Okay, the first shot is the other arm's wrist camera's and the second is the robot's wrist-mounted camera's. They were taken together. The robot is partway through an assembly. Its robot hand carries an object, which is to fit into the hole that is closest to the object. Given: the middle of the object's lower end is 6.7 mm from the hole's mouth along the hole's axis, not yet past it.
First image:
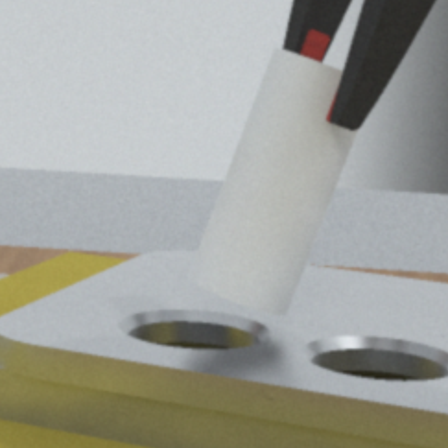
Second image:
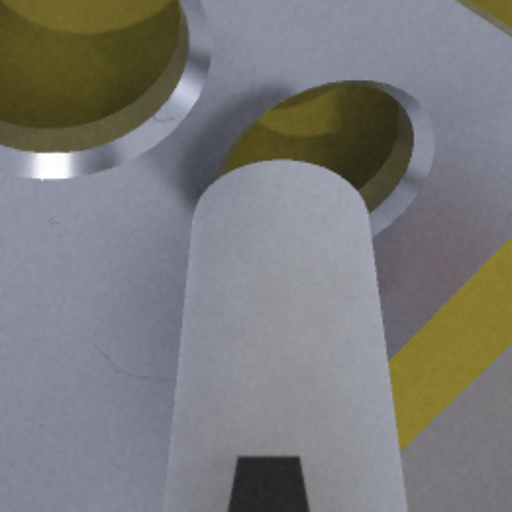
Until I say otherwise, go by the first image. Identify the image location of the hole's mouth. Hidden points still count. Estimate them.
(194, 328)

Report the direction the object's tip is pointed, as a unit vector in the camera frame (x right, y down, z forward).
[-0.35, 0.92, 0.16]

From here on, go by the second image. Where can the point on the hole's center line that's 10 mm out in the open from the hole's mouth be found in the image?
(356, 232)

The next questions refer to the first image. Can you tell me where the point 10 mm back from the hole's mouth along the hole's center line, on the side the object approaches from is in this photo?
(197, 279)

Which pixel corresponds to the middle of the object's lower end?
(237, 295)

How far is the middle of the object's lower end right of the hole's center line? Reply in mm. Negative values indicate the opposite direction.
8.0

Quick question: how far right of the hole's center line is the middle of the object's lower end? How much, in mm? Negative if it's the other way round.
8.0

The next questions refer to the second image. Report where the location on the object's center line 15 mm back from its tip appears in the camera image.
(282, 331)

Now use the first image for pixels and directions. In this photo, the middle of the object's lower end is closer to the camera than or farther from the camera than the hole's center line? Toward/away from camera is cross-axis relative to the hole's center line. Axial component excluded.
farther

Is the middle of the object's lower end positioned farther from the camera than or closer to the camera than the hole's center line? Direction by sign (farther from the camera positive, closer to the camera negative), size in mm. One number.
2.4

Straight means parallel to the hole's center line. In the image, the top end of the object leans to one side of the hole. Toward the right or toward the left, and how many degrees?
Toward the right, 17°

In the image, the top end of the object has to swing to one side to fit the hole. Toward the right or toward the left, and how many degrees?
Toward the left, 17°

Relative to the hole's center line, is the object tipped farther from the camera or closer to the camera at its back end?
farther

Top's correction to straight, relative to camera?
5° toward the camera.

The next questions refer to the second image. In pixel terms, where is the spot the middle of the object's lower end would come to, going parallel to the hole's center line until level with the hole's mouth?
(263, 188)

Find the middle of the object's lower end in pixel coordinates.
(280, 226)

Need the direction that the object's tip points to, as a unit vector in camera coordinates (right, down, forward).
[0.00, -0.54, 0.84]

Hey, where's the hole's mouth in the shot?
(326, 177)

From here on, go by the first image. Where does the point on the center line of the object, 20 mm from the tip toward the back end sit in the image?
(273, 201)

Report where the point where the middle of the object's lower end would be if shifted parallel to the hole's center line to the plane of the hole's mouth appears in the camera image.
(235, 327)

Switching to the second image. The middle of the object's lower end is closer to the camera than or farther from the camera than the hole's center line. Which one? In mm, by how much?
3.2 mm closer

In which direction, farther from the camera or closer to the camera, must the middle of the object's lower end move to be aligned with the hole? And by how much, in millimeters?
3.2 mm farther
